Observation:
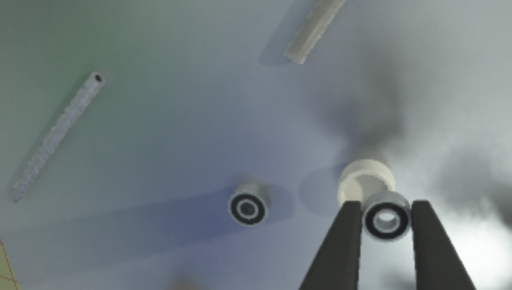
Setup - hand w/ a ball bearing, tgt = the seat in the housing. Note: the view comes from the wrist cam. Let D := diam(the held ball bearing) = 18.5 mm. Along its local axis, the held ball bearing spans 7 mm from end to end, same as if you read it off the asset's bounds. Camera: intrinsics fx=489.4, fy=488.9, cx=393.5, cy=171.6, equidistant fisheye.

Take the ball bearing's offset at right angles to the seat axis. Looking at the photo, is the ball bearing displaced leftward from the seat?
No

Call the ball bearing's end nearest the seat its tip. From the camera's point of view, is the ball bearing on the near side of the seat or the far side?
The near side.
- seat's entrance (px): (365, 196)
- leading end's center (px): (386, 212)
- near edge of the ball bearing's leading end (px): (387, 190)
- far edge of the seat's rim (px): (365, 216)
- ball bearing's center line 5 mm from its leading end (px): (386, 219)
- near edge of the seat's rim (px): (366, 175)
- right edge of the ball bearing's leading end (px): (411, 213)
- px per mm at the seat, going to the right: 2.4
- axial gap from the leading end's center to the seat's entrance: 18.2 mm
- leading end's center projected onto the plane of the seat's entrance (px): (386, 189)
